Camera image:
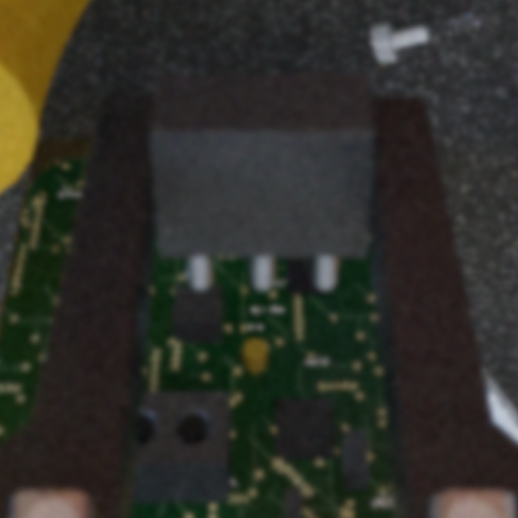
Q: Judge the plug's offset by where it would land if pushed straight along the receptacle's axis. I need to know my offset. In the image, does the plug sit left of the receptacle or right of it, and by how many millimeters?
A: Right of it, 18.2 mm
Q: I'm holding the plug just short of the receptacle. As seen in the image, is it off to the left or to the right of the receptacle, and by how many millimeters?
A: To the right, 18.2 mm
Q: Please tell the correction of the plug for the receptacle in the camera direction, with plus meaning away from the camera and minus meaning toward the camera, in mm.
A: +4.4 mm
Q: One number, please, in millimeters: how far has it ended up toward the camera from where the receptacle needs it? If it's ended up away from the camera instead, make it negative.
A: +4.4 mm
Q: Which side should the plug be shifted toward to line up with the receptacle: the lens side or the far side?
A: the far side
